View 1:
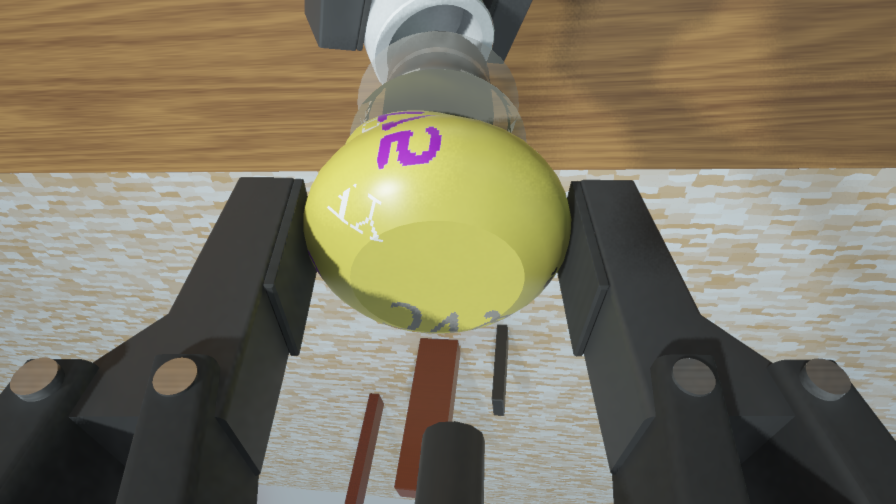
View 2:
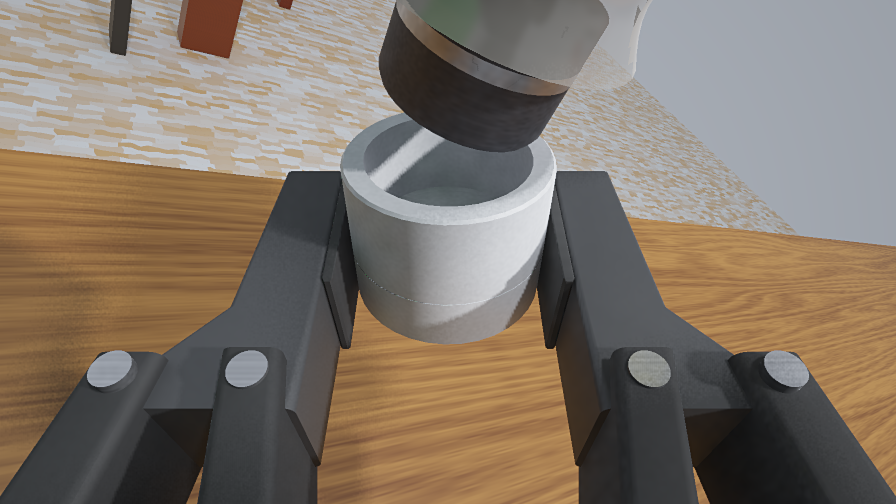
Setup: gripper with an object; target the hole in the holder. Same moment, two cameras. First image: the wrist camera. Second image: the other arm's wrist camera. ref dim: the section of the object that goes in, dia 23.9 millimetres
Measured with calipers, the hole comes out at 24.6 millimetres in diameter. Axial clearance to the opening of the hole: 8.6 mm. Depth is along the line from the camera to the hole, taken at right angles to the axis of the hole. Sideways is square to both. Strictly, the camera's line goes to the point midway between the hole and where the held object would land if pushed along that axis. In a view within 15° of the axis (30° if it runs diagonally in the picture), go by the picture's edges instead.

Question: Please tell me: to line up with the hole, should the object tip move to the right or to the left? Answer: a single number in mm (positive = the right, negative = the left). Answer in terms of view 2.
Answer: -2
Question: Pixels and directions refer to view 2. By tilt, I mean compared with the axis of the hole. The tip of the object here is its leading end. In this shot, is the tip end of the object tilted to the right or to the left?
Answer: It's tilted to the left.
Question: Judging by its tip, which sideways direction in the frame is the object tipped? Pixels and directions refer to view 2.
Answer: Left
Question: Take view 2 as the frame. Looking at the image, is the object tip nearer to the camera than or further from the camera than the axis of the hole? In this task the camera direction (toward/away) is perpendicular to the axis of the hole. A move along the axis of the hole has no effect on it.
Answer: further
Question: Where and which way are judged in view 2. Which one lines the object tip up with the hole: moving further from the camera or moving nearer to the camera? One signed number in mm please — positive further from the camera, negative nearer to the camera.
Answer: -1
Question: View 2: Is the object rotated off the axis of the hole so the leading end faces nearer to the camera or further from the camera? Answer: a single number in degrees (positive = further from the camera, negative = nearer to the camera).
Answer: 5
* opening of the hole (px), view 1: [435, 51]
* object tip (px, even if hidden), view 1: [438, 78]
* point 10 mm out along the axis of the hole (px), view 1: [448, 78]
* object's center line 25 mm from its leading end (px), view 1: [438, 140]
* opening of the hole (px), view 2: [448, 155]
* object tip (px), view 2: [461, 96]
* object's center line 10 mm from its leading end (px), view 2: [492, 28]
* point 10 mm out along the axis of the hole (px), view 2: [448, 90]
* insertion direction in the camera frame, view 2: [0.00, 0.75, 0.67]
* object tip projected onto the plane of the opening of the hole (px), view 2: [460, 151]
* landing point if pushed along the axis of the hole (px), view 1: [427, 55]
